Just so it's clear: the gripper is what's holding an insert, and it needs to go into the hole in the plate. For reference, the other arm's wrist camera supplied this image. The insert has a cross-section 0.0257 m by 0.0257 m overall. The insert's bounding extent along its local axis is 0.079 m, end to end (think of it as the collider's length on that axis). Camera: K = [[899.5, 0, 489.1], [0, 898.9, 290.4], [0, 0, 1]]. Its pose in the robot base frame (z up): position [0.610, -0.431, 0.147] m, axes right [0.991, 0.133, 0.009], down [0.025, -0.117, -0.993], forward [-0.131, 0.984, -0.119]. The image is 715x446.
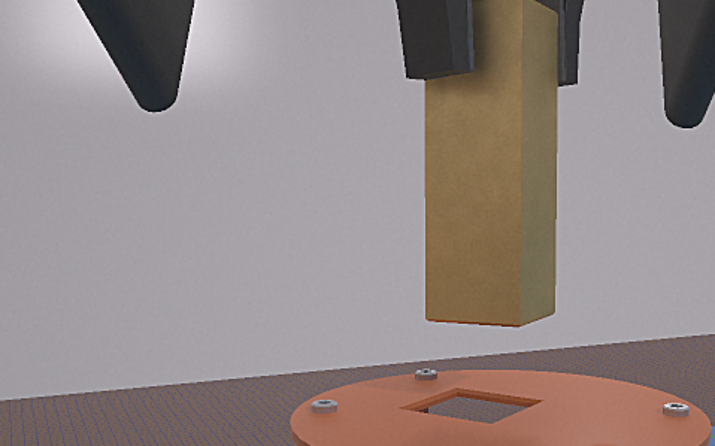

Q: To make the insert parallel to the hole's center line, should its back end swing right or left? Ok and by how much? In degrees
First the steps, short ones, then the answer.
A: Leading end at x=492, y=318
50 mm back along its center line: x=492, y=123
If it were straight, that would be at x=494, y=123
The difference has a component of 1.2 px left
At about 3.93 px/mm, that's 1.2 / 3.93 = 0.3 mm
Its back end leans asin(0.3 / 50) = 0° that way
Answer: 0 deg

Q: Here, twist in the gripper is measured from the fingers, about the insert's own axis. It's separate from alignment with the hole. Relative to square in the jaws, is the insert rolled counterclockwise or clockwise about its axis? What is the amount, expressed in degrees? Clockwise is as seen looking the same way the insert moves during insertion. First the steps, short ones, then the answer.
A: Across its leading end, its midline runs from x=450, y=315 to x=536, y=320
Square in the fingers, that would run from x=459, y=313 to x=527, y=322
So it's rolled about 20° counterclockwise
Answer: 20 deg counterclockwise

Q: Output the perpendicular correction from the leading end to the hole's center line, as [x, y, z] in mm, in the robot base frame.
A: [-5.1, 0.6, 0.0]

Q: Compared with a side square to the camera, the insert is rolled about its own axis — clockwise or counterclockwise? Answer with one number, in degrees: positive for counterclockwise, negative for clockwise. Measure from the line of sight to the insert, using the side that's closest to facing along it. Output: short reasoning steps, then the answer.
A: Across its leading end, its midline runs from x=450, y=315 to x=536, y=320
Square to the camera, that would run from x=445, y=317 to x=539, y=318
So it's rolled about 23° clockwise
Answer: -23

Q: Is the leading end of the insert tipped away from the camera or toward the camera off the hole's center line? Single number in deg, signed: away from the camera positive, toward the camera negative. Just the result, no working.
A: -1

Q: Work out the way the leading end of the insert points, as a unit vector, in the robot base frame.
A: [0.01, -0.01, -1.00]

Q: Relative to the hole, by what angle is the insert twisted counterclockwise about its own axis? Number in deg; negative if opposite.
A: 7
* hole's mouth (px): x=472, y=404
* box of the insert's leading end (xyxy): [429, 310, 552, 327]
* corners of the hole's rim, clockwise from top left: x=403, y=408, x=457, y=388, x=539, y=400, x=490, y=422
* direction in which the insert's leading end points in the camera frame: [0.00, 0.99, 0.11]
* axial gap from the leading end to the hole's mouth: 23.4 mm
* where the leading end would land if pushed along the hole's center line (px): x=491, y=405
